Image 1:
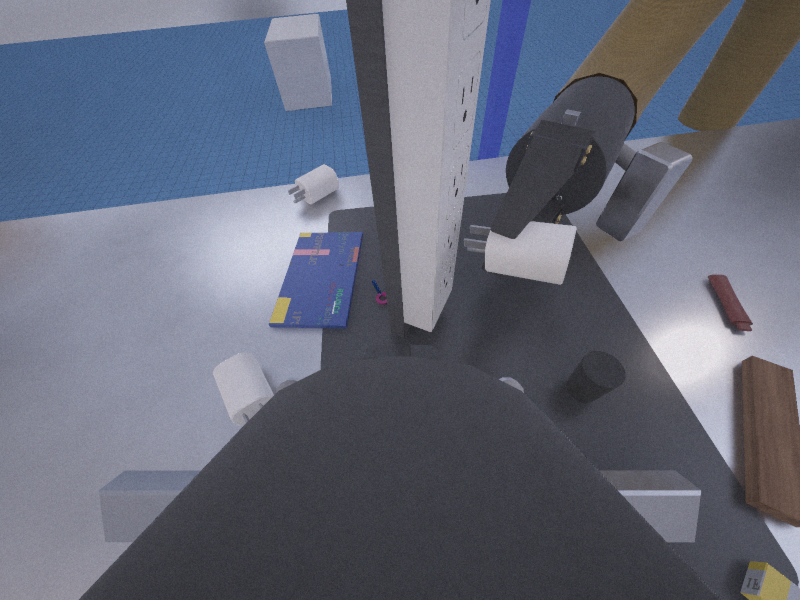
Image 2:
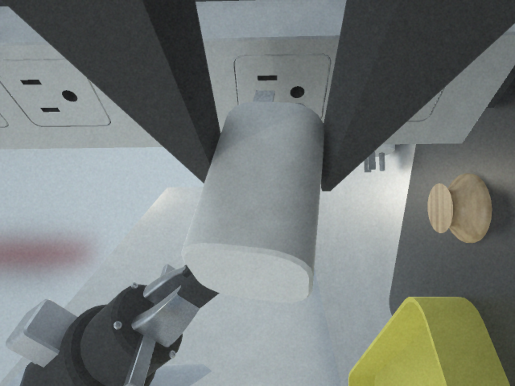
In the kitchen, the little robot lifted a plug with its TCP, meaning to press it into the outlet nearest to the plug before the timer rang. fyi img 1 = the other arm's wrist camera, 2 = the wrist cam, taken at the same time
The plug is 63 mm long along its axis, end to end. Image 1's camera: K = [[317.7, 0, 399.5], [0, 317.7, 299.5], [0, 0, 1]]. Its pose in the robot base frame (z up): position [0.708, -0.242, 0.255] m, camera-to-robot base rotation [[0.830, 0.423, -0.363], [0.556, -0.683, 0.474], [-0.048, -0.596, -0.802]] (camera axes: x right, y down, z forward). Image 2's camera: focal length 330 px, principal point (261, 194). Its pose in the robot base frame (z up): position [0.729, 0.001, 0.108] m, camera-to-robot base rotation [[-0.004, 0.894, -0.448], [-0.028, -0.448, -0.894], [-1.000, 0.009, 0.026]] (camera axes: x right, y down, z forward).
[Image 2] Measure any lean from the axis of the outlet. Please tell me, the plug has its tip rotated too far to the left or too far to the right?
Too far to the right.
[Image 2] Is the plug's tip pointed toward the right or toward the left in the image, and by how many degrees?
Toward the right, 9.0°
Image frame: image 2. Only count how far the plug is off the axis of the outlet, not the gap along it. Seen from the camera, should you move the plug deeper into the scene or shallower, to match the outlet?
Deeper
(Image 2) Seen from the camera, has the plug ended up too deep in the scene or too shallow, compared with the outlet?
Too shallow
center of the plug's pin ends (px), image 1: (467, 241)
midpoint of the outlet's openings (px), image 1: (451, 239)
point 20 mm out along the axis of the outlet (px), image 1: (479, 247)
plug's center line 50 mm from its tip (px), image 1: (546, 252)
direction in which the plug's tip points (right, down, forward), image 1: [-0.89, -0.22, 0.41]
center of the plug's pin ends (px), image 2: (282, 107)
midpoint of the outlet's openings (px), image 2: (281, 92)
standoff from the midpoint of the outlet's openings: 10.7 mm
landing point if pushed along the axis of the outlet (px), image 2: (281, 87)
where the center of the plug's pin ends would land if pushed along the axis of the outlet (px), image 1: (452, 237)
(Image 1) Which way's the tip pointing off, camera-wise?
Away from the camera.
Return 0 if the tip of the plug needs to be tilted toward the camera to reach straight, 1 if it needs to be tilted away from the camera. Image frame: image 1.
0
